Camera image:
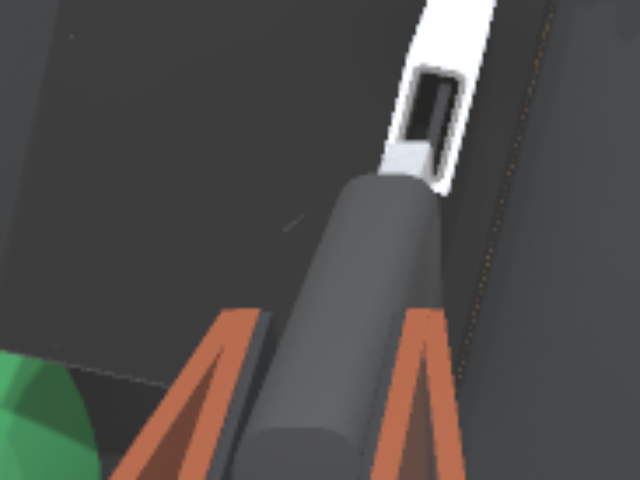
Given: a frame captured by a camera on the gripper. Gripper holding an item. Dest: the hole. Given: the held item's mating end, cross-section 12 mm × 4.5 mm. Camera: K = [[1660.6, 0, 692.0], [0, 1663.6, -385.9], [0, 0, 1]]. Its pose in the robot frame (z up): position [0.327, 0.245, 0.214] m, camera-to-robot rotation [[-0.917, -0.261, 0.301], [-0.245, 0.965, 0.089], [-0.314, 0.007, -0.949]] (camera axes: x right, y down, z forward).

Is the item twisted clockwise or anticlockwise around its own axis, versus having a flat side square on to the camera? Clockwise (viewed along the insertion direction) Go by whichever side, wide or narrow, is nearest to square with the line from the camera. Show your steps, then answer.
Across its tip, its midline runs from (390, 194) to (432, 194)
Square to the camera, that would run from (391, 188) to (431, 200)
So it's rolled about 18° anticlockwise
Answer: Anticlockwise
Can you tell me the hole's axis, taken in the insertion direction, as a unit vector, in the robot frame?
[0.36, 0.00, -0.93]
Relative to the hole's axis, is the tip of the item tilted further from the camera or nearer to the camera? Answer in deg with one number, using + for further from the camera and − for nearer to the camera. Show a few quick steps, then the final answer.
If it were straight, the item would be seen about 26° from end-on
It's seen about 30° from end-on
Its tail end leans 30 - 26 = 4° further from the camera, so its tip points nearer to the camera
Answer: -4
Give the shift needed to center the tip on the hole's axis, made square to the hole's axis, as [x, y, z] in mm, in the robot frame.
[0.4, 0.8, 0.2]
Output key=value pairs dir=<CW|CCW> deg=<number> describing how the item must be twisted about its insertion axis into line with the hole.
dir=CW deg=14
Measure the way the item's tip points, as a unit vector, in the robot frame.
[0.34, -0.08, -0.94]
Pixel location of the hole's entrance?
(428, 124)
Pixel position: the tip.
(411, 194)
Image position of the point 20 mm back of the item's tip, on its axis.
(376, 304)
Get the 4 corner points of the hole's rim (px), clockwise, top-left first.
(420, 69), (460, 79), (436, 178), (395, 168)
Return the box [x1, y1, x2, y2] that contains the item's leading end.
[388, 141, 434, 246]
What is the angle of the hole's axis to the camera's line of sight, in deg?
24
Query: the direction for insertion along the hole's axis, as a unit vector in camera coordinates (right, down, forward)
[-0.04, -0.10, 0.99]
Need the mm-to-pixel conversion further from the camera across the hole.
8.2
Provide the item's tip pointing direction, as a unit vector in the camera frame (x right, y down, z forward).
[0.00, -0.17, 0.98]
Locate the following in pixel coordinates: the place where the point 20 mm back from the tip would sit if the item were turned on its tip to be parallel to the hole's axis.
(383, 289)
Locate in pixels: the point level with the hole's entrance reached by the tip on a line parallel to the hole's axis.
(433, 118)
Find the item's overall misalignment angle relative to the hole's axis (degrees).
5
